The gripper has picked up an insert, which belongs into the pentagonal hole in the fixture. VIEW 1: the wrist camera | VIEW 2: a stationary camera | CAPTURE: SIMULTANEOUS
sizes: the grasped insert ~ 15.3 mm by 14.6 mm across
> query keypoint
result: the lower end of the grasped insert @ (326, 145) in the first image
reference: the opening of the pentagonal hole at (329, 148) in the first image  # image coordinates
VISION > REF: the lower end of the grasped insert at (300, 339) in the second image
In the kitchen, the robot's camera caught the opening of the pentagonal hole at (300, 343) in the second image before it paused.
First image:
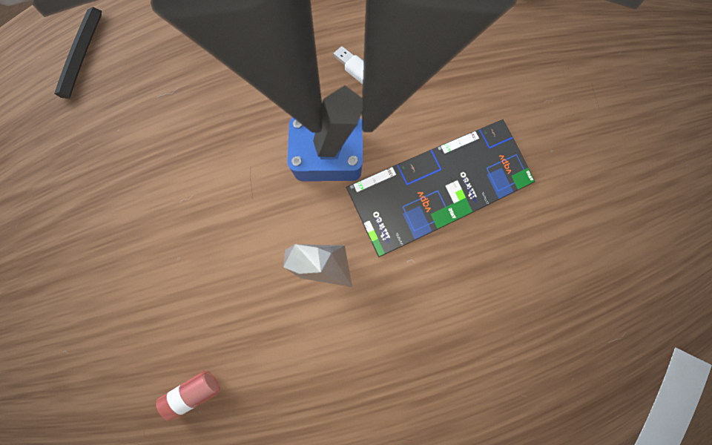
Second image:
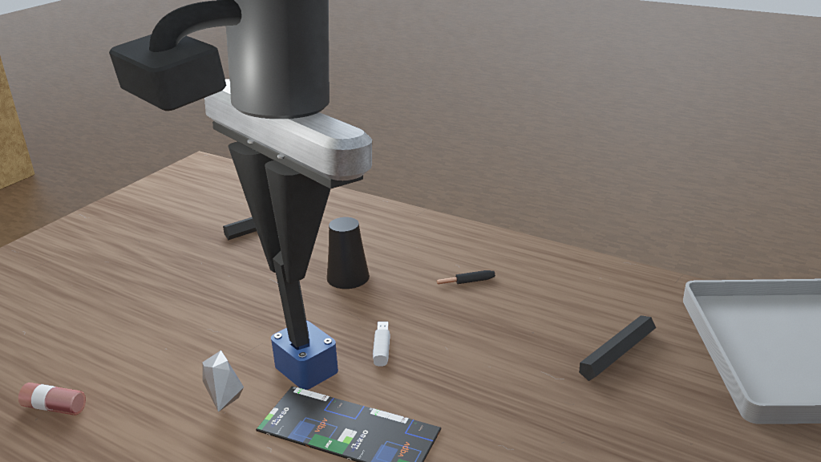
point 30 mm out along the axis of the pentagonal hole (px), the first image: (326, 129)
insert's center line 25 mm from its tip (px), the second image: (295, 316)
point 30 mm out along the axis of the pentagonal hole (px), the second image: (296, 310)
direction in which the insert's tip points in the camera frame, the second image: [0.03, 0.76, 0.65]
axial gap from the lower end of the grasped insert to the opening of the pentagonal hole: 2.7 mm
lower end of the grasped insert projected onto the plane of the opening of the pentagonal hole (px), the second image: (300, 342)
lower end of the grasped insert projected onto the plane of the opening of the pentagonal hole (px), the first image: (326, 147)

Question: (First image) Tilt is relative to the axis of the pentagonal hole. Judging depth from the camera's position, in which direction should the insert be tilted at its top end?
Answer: Away from the camera's position

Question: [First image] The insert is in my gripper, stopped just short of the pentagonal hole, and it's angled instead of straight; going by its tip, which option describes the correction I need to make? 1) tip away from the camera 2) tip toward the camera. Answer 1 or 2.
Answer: 2
